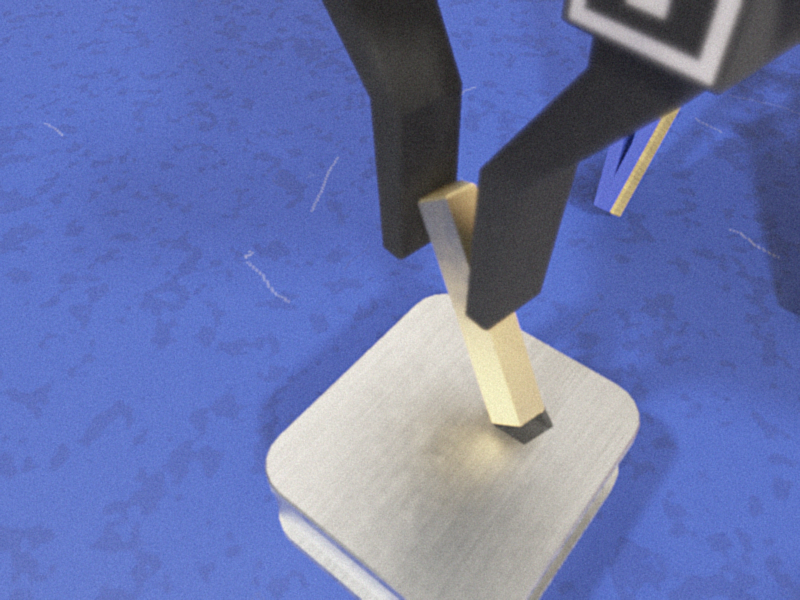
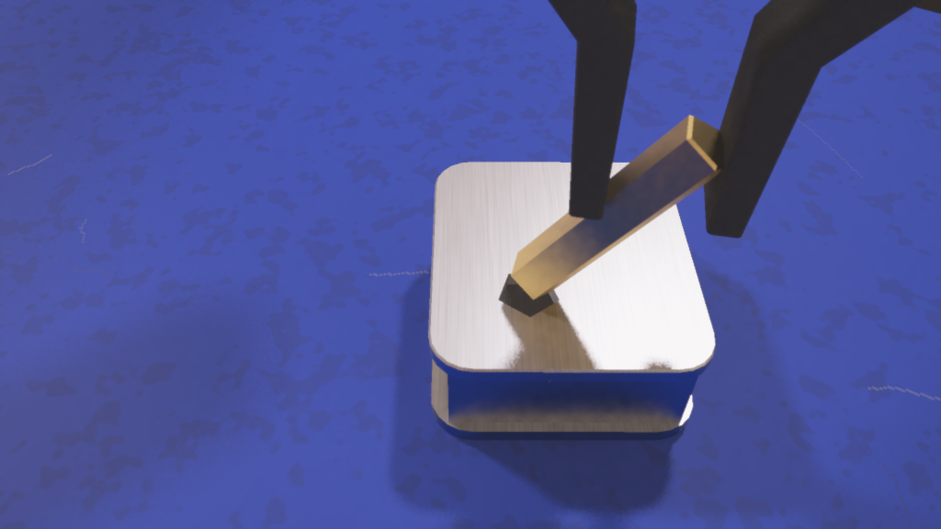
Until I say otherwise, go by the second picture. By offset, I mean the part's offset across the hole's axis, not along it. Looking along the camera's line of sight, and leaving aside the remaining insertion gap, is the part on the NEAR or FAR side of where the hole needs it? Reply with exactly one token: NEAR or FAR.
FAR
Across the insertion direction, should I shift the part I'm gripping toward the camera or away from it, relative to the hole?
I should shift it toward the camera.
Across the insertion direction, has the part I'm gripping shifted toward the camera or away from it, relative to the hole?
It has shifted away from the camera.
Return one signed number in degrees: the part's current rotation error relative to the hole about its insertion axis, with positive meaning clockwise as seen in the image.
-4
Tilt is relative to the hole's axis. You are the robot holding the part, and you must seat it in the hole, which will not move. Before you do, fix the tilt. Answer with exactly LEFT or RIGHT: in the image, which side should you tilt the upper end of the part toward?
LEFT
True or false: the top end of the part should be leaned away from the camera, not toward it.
True
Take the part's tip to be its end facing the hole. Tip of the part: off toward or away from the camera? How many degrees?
Away, 6°
